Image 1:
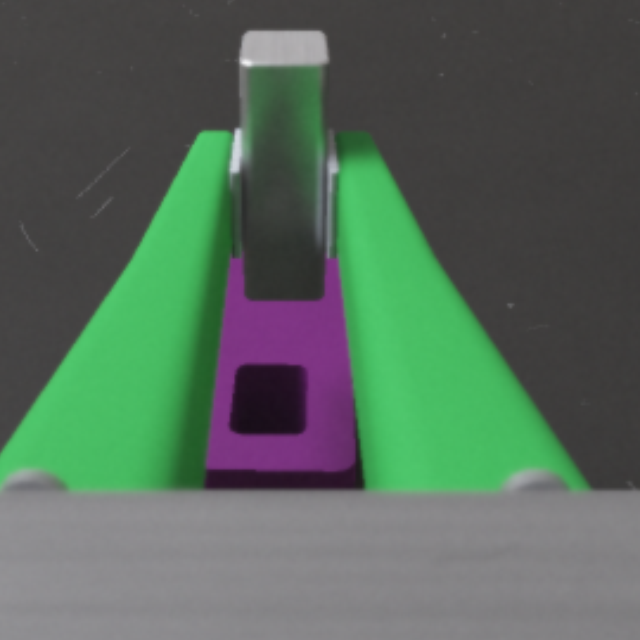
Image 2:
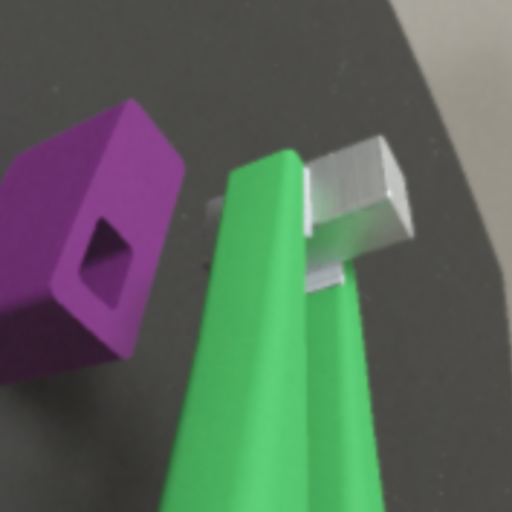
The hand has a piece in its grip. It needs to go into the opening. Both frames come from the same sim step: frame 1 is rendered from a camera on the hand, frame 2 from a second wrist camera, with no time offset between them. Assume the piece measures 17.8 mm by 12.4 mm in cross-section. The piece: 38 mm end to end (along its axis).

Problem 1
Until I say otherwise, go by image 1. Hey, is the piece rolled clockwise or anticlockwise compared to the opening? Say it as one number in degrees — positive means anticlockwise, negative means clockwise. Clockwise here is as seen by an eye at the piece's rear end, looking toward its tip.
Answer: 2

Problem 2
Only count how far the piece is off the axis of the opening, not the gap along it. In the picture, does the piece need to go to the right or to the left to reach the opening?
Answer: It needs to go to the left.

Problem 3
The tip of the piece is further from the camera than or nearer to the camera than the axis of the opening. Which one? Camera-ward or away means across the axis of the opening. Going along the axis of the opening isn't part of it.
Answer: nearer

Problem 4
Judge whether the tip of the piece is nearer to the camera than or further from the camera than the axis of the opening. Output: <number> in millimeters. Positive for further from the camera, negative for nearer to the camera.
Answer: -3

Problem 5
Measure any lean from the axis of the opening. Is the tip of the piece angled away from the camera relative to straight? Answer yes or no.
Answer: no

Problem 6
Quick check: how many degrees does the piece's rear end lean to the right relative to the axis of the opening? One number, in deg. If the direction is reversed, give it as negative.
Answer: 1
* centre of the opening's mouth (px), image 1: (269, 397)
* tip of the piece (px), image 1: (284, 274)
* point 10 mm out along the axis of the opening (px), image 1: (268, 353)
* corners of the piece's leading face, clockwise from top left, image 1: (247, 248), (321, 248), (325, 302), (243, 302)
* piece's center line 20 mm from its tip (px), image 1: (284, 158)
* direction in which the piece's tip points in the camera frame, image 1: [0.00, 0.92, 0.40]
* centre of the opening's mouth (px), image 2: (107, 262)
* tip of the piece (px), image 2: (219, 249)
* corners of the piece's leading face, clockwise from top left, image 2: (206, 198), (237, 236), (232, 301), (198, 264)
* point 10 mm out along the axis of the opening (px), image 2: (142, 251)
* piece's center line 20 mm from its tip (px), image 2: (310, 216)
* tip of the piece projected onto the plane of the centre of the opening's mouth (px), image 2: (111, 282)
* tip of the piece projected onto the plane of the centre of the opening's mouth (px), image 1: (286, 410)
